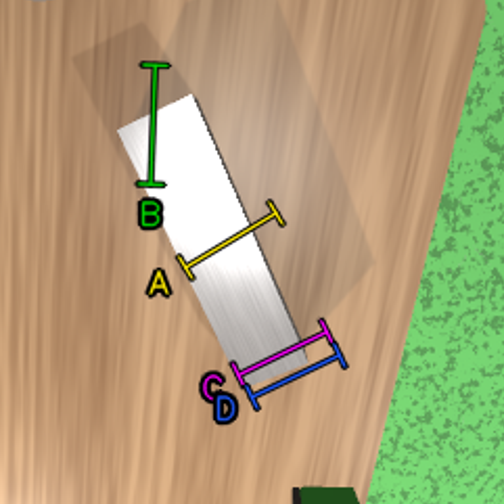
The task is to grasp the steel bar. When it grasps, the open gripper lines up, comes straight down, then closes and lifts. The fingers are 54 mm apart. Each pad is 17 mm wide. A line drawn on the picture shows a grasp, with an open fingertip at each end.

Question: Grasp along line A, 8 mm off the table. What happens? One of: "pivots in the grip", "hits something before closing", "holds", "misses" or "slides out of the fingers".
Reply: holds
